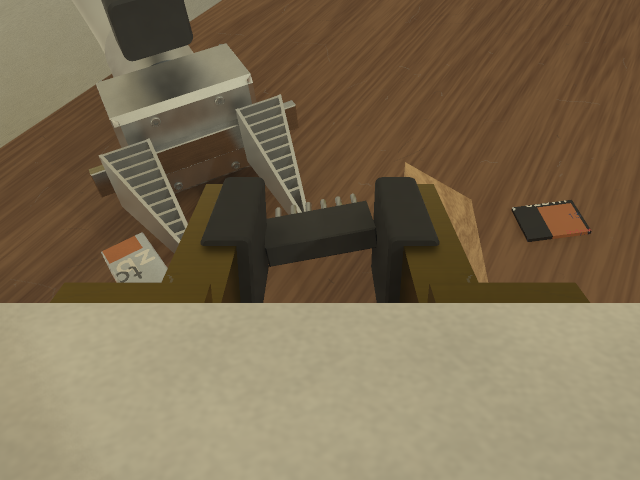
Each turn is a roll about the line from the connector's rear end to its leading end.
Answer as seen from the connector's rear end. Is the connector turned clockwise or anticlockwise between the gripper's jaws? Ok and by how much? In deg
Anticlockwise, 10°
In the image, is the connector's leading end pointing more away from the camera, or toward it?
Away
